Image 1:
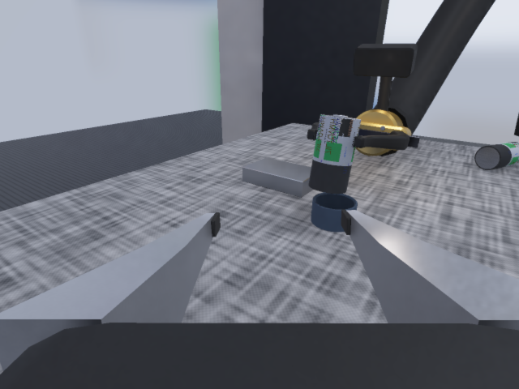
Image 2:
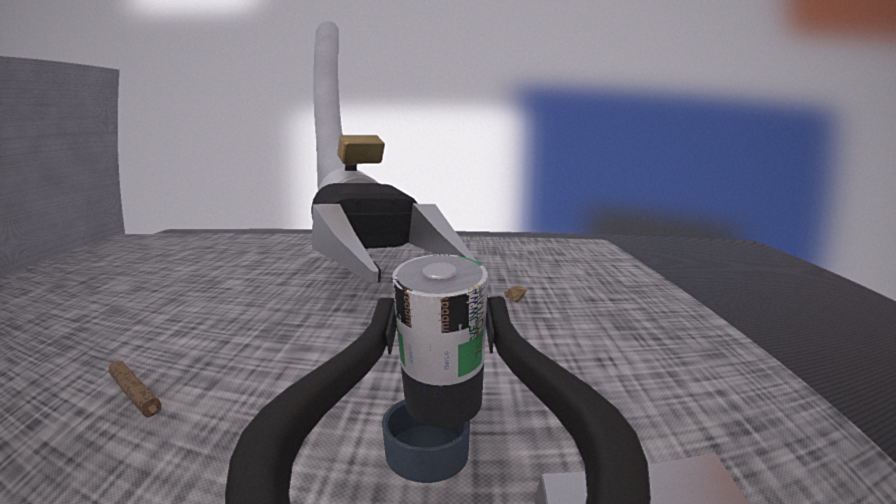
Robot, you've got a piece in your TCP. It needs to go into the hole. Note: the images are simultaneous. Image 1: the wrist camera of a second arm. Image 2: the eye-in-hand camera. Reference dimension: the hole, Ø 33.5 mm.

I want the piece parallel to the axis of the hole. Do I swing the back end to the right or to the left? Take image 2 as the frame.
Right

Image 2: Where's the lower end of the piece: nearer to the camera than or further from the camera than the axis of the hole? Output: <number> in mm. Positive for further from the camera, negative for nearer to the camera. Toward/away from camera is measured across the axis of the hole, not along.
1.2

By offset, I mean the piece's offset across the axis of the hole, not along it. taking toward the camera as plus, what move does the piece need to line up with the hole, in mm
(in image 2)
+1.2 mm

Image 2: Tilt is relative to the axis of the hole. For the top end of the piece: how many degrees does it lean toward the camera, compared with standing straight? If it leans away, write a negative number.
+8°

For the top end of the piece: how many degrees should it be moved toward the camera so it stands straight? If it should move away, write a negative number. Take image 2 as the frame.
-8°
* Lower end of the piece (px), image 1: (327,188)
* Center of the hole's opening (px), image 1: (334,200)
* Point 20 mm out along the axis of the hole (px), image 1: (337,179)
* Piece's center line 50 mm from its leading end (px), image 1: (337,130)
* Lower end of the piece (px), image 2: (443,400)
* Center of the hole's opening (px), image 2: (426,420)
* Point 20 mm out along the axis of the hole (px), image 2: (425,383)
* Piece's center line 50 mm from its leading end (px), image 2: (440,300)
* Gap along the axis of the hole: 10.4 mm
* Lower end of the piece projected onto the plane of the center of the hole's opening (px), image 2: (443,418)
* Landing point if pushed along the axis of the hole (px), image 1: (326,199)
